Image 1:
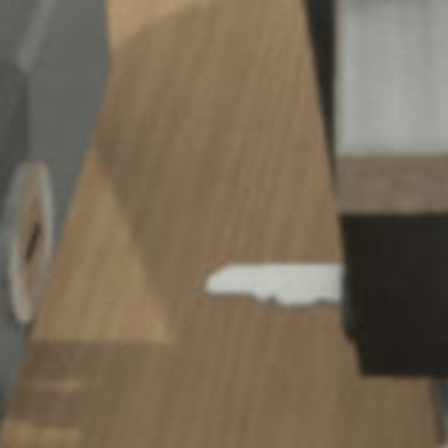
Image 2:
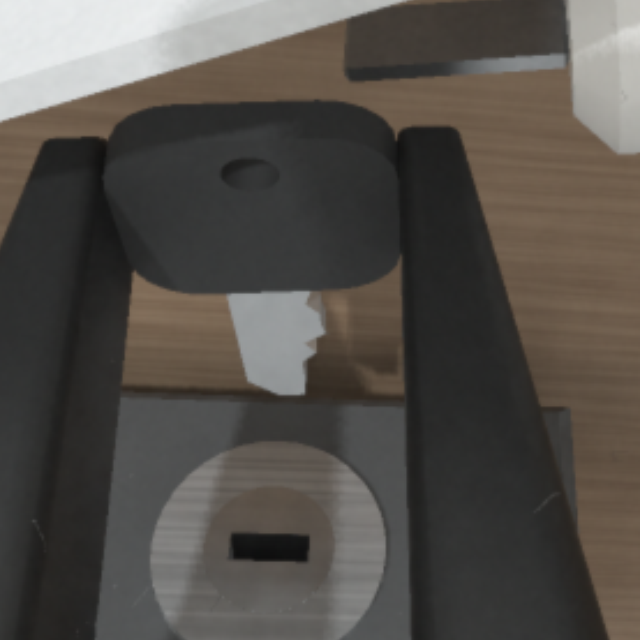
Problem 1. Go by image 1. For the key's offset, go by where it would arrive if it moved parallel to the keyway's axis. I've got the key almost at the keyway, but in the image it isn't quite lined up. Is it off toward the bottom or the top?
bottom

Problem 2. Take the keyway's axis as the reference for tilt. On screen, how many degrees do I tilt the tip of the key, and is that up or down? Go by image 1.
6°, up

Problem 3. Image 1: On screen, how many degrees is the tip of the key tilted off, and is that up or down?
6°, down

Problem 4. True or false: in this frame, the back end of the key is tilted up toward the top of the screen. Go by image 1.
True

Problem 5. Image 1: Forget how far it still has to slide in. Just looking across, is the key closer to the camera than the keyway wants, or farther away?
farther away

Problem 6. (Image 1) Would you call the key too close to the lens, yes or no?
No
